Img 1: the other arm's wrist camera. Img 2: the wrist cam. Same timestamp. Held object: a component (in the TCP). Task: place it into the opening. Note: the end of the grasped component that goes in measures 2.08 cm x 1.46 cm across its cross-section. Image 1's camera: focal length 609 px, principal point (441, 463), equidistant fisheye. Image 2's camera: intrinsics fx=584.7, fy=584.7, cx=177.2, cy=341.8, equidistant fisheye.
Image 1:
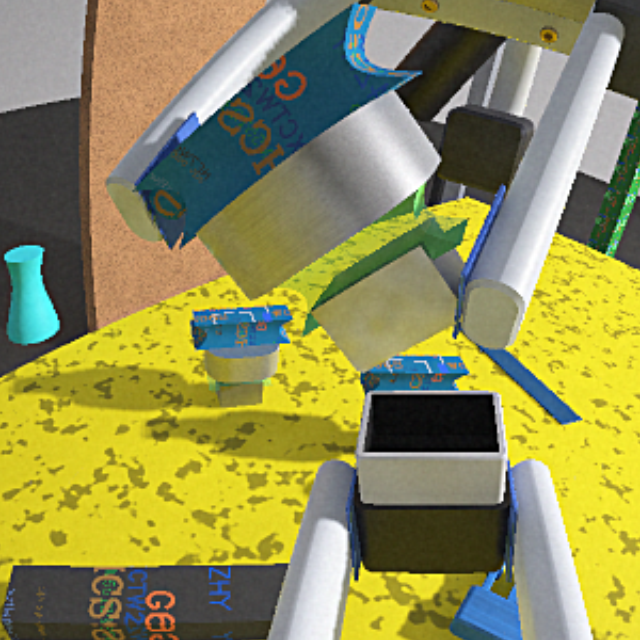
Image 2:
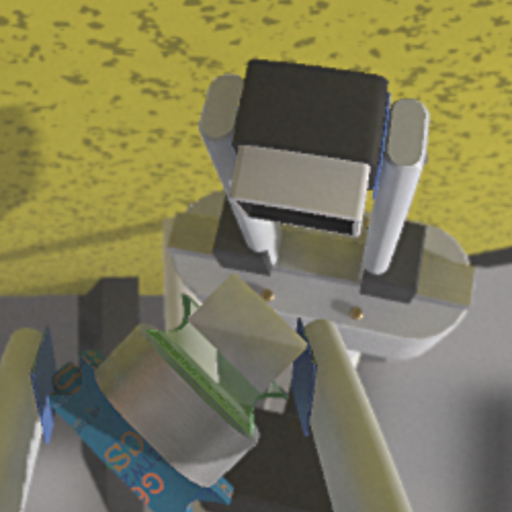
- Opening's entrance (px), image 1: (431, 421)
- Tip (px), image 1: (419, 326)
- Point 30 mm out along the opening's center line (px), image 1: (430, 270)
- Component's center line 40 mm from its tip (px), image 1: (272, 127)
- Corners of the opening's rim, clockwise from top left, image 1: (371, 394), (493, 393), (499, 452), (363, 452)
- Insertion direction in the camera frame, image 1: [0.00, 0.75, 0.67]
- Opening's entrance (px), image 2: (297, 218)
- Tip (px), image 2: (271, 309)
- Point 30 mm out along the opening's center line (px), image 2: (270, 359)
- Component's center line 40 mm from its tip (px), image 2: (140, 441)
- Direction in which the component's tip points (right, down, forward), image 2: [0.69, -0.71, -0.12]
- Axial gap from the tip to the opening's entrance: 19.8 mm
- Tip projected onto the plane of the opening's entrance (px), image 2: (289, 217)
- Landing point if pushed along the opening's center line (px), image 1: (421, 421)
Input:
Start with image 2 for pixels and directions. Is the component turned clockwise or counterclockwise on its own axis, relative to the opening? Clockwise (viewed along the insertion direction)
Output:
Clockwise
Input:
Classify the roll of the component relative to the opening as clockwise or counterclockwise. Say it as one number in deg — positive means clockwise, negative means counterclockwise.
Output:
+6
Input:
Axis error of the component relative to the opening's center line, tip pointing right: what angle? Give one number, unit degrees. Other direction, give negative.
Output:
+33
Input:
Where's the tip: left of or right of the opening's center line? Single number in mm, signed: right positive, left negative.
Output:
-1.8
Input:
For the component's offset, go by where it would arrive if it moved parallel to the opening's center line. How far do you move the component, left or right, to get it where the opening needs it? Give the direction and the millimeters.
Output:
1.8 mm right
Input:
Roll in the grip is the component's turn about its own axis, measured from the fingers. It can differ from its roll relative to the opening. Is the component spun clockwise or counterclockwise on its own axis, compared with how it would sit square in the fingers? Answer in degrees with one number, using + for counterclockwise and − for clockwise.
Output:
+13
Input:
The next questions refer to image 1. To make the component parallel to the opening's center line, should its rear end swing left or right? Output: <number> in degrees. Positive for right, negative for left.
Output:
+32
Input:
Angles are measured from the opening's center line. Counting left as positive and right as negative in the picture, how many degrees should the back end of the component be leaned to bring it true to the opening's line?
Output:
-32°
